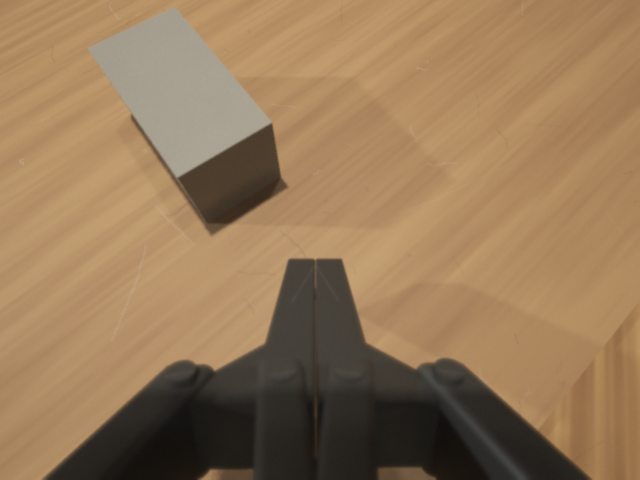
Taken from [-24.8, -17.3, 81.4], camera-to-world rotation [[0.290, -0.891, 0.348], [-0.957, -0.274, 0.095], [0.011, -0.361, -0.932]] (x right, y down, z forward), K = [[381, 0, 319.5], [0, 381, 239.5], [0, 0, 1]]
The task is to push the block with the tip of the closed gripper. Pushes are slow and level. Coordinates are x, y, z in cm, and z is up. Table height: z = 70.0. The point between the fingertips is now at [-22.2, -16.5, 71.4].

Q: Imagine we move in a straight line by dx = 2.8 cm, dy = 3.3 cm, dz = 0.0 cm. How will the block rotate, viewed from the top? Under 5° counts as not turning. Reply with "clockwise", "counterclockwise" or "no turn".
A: no turn

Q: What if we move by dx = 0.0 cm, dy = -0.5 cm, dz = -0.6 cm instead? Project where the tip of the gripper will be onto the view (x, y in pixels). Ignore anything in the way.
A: [332, 292]

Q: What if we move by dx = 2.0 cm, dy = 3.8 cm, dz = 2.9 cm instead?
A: [183, 122]
